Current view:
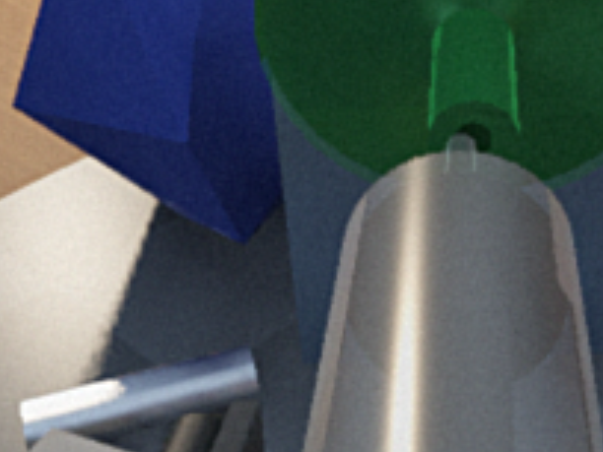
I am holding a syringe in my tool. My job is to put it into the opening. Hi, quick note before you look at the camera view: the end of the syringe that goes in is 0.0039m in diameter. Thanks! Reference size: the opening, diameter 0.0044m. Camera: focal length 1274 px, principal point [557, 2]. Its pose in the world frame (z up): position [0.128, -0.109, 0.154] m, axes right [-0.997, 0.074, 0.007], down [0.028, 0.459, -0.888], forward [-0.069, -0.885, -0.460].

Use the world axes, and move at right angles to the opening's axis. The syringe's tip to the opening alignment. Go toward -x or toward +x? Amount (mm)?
-x, 1 mm

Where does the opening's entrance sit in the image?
[473, 139]

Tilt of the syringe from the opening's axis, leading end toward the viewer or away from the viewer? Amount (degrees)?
Away, 9°

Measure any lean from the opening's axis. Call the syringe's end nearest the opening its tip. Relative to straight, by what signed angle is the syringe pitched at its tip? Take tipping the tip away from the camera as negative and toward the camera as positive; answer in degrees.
-9°

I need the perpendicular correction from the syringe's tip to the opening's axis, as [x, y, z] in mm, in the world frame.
[-1.4, 0.0, -0.1]

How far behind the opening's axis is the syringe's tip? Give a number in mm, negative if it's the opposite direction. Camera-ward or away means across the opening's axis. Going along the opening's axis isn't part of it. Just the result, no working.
0

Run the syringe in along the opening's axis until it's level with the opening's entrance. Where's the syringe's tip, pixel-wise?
[461, 139]

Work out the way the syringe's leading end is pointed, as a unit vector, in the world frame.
[-0.01, -0.99, -0.15]

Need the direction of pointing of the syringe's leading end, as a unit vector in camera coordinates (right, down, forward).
[-0.06, -0.32, 0.95]

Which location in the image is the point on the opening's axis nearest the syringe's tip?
[473, 147]

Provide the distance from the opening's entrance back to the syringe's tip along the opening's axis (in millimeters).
2 mm

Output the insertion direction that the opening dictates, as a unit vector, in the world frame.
[-0.02, -1.00, 0.00]

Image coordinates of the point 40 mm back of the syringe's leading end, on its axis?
[457, 356]
